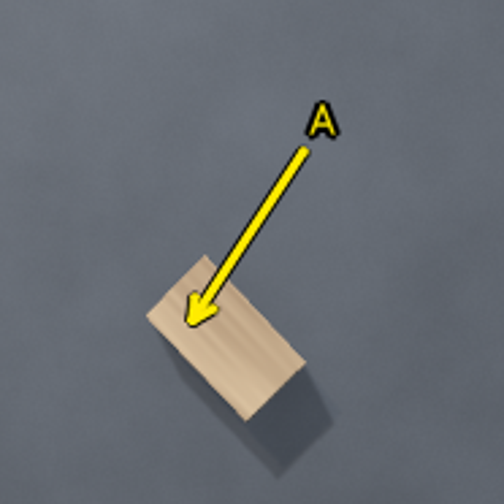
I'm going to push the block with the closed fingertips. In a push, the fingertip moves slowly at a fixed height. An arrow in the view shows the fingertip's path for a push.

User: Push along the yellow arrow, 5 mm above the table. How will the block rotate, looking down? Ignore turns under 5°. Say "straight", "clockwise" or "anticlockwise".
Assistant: anticlockwise
